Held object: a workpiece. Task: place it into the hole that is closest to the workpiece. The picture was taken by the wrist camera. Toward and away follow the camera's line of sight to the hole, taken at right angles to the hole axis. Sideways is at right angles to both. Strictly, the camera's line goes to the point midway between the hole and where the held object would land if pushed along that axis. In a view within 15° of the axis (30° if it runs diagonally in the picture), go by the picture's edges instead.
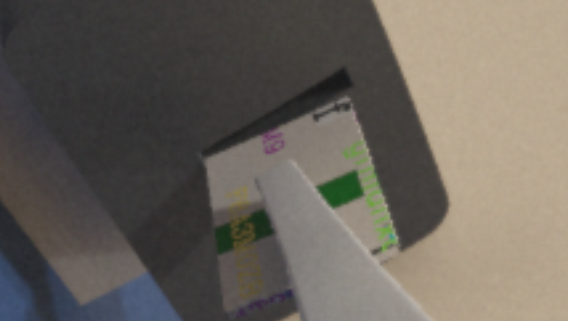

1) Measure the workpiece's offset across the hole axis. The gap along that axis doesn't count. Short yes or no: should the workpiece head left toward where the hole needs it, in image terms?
No
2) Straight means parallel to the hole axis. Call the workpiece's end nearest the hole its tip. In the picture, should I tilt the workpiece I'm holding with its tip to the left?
Yes
